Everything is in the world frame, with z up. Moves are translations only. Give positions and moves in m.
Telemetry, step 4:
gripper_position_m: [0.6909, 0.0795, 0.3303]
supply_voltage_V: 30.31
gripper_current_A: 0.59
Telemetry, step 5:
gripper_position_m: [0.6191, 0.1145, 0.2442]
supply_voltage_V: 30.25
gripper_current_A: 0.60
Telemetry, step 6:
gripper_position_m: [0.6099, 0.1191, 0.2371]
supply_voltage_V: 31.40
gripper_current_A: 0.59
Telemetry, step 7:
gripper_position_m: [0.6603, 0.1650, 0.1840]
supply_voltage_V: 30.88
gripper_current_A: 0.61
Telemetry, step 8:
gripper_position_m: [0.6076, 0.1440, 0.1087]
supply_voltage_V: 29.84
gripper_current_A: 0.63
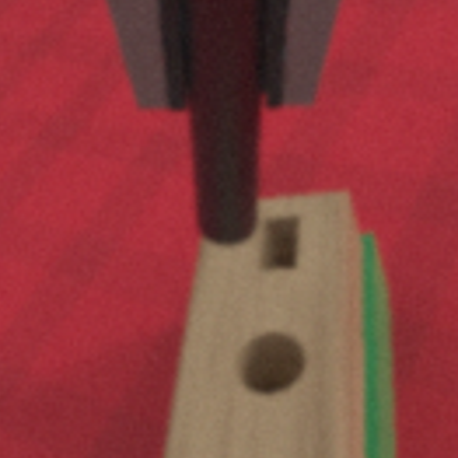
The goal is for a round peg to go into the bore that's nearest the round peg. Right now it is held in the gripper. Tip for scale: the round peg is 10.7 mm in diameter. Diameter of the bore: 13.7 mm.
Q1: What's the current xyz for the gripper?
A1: [0.6076, 0.1440, 0.1087]
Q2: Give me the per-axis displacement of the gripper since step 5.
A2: [-0.0115, 0.0295, -0.1355]
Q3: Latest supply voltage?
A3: 29.84 V
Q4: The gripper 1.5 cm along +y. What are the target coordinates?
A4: [0.6076, 0.1590, 0.1087]
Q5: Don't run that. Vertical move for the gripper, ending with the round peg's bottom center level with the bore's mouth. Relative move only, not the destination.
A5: [0.0000, 0.0000, -0.0354]
